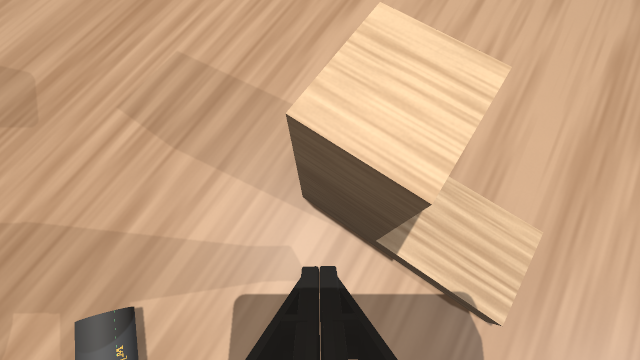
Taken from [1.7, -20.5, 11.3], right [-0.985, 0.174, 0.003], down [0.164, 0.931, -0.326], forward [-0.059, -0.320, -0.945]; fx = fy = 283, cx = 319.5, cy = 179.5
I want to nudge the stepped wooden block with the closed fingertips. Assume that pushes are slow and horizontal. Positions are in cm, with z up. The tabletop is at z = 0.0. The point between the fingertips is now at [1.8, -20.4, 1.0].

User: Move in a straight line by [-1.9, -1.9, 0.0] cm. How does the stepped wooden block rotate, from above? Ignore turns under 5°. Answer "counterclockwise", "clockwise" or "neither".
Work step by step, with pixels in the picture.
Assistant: The push goes from [319, 279] to [359, 215].
In the picture, it goes mostly up.
The center of mass is at [391, 170]. Projected to the push's height, it's at [380, 186].
The push's line passes through the center of mass.
Pushing up, through the center of mass, slides it with almost no turn.
Answer: neither

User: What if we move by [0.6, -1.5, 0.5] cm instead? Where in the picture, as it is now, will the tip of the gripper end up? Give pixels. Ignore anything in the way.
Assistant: [294, 236]

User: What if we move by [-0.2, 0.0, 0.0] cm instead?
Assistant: [325, 278]
